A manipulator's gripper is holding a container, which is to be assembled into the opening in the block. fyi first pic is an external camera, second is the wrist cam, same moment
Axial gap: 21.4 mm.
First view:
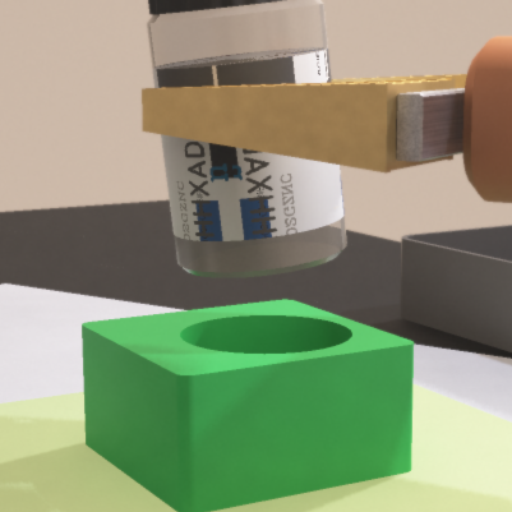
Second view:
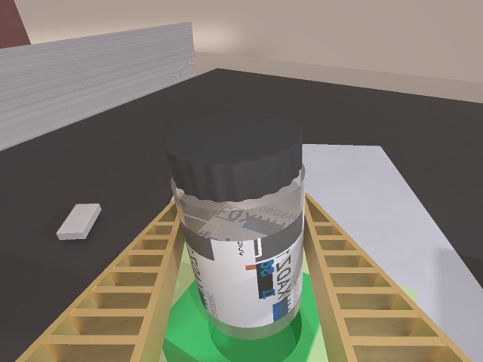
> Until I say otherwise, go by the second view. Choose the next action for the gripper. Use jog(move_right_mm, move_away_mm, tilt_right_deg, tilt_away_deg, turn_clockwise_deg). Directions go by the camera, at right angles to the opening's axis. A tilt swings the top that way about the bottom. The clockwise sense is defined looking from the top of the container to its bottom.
jog(2.0, 0.4, 5, -4, 0)

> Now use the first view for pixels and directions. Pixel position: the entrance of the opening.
(266, 333)

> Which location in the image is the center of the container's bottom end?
(262, 258)

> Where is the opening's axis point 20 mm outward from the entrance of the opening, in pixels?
(266, 262)

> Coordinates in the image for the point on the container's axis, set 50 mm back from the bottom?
(242, 75)

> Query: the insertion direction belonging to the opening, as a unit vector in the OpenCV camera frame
[0.00, 0.98, 0.20]

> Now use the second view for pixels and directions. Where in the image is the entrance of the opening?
(254, 316)

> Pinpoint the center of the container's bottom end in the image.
(251, 292)

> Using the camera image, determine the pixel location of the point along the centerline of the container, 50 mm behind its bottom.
(241, 207)

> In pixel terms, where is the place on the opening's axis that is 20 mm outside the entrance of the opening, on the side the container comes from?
(255, 294)

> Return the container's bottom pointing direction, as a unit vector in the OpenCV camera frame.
[0.09, 0.86, 0.51]

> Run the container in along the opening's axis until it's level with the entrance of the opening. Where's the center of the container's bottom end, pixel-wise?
(250, 317)

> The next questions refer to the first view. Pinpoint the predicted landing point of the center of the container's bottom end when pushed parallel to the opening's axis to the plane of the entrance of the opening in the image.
(263, 334)
